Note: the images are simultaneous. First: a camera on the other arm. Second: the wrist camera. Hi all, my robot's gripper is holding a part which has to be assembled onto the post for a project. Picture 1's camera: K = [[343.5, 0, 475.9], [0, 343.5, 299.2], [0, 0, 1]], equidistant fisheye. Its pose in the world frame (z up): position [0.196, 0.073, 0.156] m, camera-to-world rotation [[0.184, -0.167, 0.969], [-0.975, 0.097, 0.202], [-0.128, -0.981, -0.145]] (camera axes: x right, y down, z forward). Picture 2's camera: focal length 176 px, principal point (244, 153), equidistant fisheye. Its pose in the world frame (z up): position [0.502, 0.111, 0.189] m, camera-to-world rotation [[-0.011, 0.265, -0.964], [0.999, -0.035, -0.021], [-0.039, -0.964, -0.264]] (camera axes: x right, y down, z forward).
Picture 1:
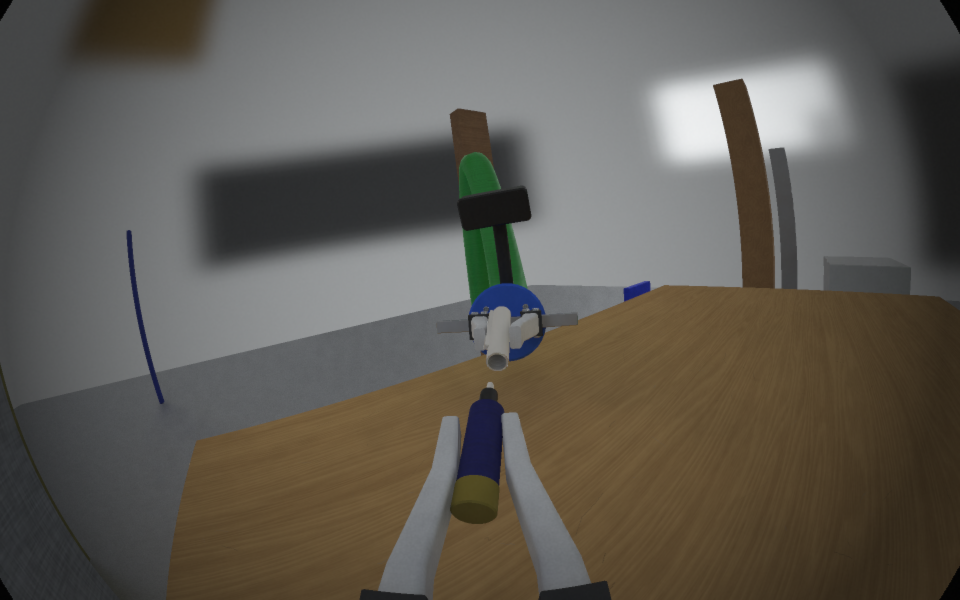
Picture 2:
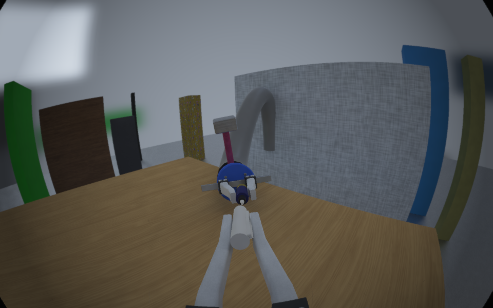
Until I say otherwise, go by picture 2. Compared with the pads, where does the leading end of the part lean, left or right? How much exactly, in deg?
0°

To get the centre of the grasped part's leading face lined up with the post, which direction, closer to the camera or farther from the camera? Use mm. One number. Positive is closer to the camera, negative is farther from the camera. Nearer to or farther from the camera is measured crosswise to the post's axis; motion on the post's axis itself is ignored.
1.4

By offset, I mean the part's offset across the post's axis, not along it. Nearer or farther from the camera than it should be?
farther
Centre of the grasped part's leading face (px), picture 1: (497, 362)
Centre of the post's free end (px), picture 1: (490, 383)
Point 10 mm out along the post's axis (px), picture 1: (491, 371)
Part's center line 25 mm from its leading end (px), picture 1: (499, 338)
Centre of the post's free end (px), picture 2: (242, 203)
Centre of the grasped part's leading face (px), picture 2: (240, 211)
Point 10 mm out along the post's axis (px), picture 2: (242, 206)
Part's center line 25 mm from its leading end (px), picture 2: (240, 222)
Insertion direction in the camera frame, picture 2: [-0.02, -0.02, 1.00]
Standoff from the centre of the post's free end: 20.3 mm
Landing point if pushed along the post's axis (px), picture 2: (240, 205)
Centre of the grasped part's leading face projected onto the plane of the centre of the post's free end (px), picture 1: (494, 385)
